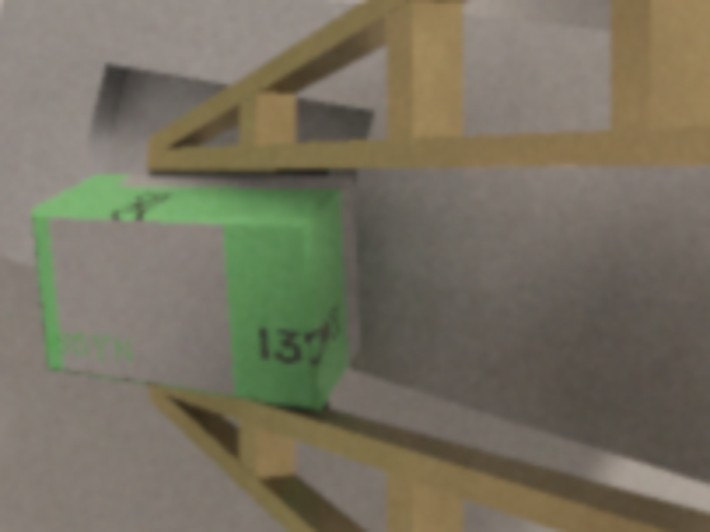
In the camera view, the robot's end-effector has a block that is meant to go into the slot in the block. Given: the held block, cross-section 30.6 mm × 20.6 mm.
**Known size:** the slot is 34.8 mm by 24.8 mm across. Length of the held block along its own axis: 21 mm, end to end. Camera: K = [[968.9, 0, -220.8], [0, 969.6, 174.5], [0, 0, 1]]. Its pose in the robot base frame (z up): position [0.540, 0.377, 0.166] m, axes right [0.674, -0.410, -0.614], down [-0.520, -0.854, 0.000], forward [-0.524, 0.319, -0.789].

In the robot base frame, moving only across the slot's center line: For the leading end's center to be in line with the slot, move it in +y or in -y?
+y
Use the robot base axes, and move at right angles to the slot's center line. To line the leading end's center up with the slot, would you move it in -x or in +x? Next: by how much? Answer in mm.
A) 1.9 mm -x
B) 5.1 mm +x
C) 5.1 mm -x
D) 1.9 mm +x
D
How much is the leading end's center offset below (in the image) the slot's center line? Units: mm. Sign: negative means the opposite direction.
10.1
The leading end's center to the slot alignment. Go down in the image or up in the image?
Up
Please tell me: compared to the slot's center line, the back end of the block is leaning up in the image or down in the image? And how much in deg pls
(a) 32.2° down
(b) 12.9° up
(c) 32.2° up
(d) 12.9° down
d
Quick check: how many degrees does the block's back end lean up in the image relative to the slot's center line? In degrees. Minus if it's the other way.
-12.9
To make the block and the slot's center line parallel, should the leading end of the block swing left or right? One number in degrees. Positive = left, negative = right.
4.0
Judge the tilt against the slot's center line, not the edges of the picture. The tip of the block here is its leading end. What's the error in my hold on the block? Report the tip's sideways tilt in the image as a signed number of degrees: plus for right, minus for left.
4.0°
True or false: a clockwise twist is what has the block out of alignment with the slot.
False
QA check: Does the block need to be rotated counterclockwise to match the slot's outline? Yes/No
No
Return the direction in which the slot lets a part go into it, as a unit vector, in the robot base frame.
[0.00, 0.00, -1.00]
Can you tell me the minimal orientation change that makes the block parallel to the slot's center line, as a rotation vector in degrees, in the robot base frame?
[-9, 10, 0]
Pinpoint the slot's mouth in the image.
(206, 174)
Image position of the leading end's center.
(221, 252)
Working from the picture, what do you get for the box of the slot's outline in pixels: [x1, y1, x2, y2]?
[65, 62, 375, 300]
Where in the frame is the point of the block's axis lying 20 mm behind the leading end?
(164, 303)
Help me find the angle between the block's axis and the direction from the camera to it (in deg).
24.4°
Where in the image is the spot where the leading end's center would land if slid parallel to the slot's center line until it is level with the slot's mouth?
(237, 249)
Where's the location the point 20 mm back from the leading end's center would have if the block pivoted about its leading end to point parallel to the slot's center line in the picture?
(175, 264)
